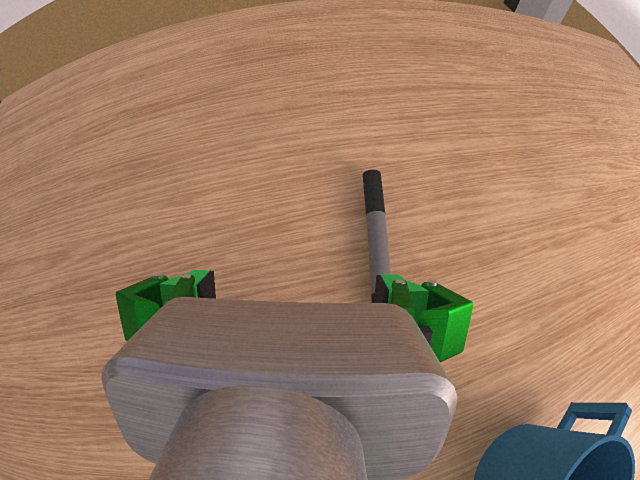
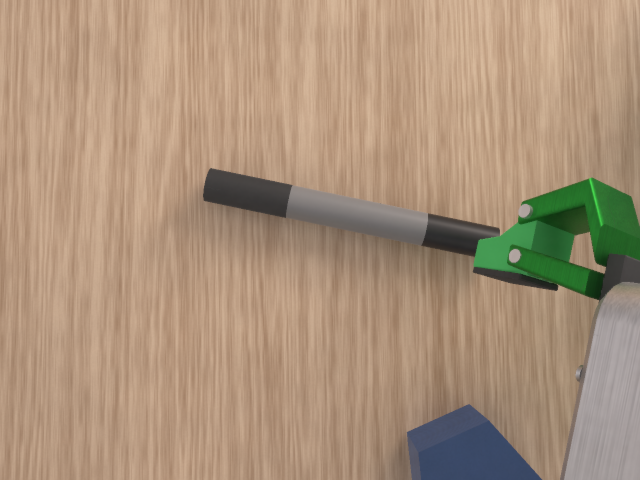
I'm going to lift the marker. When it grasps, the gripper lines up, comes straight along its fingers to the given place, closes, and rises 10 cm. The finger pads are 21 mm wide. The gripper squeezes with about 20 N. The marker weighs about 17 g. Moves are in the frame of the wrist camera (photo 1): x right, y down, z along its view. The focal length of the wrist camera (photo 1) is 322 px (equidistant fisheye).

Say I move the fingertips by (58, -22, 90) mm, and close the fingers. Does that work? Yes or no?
Yes

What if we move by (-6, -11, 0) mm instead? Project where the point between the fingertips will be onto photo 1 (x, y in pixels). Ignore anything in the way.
(282, 270)

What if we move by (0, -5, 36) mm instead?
(298, 275)

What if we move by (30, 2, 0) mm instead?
(354, 297)

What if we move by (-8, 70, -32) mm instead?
(274, 448)
